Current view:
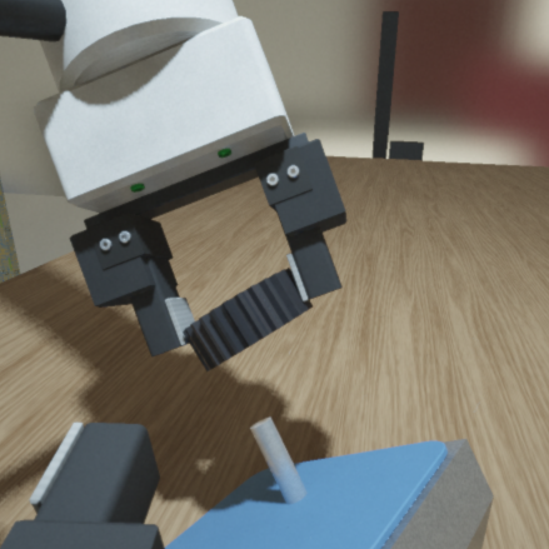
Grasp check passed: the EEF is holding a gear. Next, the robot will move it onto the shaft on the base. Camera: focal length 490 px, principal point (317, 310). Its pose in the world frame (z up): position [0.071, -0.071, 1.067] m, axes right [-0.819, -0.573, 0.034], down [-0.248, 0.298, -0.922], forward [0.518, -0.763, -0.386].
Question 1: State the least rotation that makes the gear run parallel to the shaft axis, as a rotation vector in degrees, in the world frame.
[3, -4, -2]

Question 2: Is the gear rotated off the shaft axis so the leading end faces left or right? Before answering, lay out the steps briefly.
Leading end at (260, 338)
10 mm back along its center line: (247, 317)
If it were straight, that would be at (249, 315)
The difference has a component of 2.5 px left
At about 2.53 px/mm, that's 2.5 / 2.53 = 1.0 mm
Its tail end leans asin(1.0 / 10) = 6° that way, so its leading end points right
So: right

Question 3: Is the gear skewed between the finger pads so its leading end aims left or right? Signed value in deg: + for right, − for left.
11

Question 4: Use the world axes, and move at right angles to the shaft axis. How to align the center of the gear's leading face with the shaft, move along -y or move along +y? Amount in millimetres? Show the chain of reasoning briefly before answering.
Move right ≈ -14.6 mm, along [-0.53, -0.76, 0.36]
Move farther from the camera ≈ -0.1 mm, along [0.63, -0.65, -0.43]
y: -14.6 × -0.76 + -0.1 × -0.65 = 11.2 mm
So: +y, 11.2 mm

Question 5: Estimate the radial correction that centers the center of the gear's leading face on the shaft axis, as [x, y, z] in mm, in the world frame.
[7.7, 11.2, -5.3]

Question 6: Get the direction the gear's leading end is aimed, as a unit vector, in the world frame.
[-0.62, -0.07, -0.78]

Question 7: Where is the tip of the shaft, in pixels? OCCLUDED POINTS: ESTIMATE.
(260, 422)

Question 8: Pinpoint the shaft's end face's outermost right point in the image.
(270, 417)

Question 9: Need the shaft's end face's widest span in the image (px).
23 px

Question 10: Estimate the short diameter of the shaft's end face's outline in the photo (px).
4 px

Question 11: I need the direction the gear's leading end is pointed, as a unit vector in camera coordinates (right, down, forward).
[0.52, 0.85, 0.03]

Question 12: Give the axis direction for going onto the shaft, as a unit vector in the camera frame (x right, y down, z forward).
[0.43, 0.90, 0.03]

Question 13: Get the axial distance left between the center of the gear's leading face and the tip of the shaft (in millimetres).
30.0 mm

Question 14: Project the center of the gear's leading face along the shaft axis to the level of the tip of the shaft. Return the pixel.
(293, 405)
